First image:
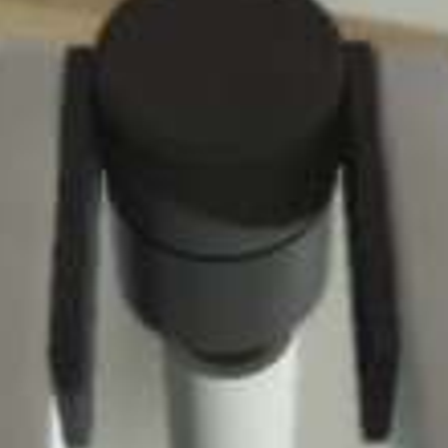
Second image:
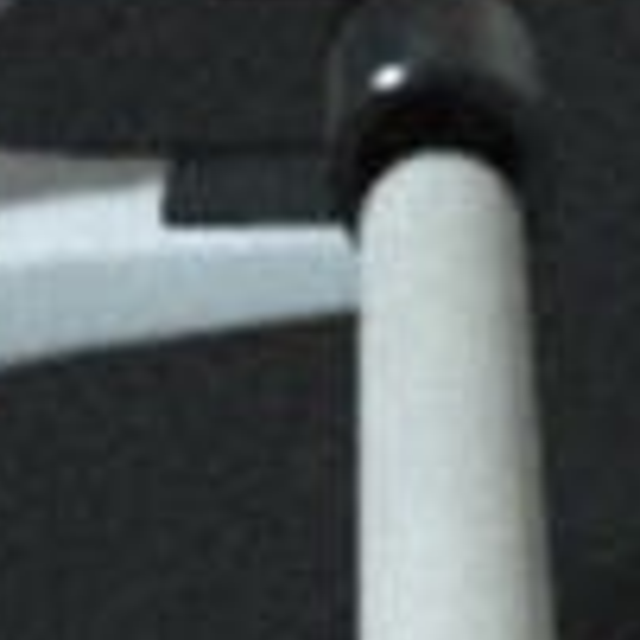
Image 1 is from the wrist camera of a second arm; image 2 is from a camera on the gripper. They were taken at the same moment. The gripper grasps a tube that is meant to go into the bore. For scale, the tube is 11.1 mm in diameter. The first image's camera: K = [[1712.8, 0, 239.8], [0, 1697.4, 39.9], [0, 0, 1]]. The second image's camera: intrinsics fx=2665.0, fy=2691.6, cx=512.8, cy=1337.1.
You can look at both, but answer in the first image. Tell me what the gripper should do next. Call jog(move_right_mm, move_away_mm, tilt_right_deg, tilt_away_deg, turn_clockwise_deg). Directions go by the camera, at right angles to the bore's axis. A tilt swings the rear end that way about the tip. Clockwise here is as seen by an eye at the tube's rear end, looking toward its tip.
jog(-0.3, 0.1, 0, 0, 0)
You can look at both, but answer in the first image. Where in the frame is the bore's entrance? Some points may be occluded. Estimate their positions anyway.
(222, 259)
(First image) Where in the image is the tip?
(227, 317)
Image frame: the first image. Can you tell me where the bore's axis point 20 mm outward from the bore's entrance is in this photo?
(225, 381)
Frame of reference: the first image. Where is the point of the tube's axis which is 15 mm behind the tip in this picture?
(229, 402)
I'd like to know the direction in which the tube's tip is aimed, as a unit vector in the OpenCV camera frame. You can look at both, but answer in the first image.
[0.00, -0.62, -0.78]
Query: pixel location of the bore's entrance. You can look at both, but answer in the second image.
(440, 179)
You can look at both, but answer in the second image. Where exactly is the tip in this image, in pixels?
(441, 234)
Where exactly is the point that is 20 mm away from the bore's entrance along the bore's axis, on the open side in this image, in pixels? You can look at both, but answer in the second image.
(445, 320)
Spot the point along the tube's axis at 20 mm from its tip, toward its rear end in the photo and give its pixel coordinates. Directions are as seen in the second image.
(447, 384)
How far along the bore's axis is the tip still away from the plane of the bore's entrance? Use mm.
8.8 mm
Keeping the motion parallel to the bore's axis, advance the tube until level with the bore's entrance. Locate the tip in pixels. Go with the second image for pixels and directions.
(439, 174)
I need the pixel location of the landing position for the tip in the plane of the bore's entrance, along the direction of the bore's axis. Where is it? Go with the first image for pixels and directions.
(227, 259)
